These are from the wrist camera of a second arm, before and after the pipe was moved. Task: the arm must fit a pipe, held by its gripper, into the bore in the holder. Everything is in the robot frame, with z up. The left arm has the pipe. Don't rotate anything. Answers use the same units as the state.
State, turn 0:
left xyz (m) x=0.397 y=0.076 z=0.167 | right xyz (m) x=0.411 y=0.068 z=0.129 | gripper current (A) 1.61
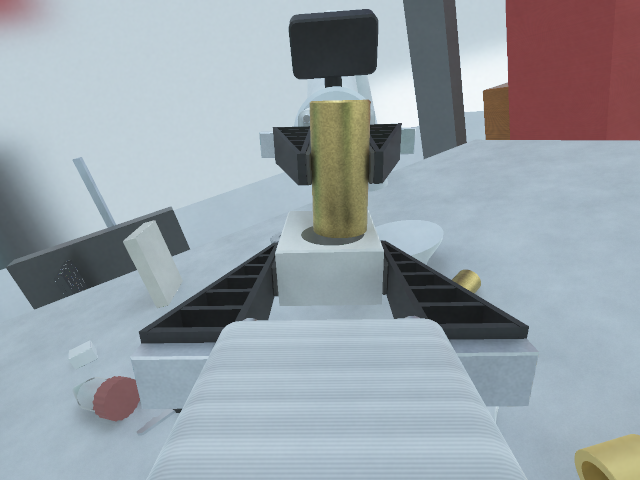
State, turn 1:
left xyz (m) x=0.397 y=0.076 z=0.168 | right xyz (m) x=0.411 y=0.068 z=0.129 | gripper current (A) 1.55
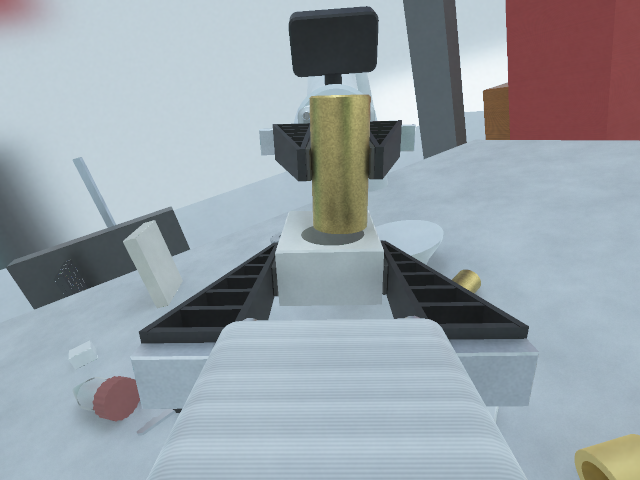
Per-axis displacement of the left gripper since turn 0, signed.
x=0.000 y=0.000 z=0.001
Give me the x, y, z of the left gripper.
x=0.397 y=0.076 z=0.168
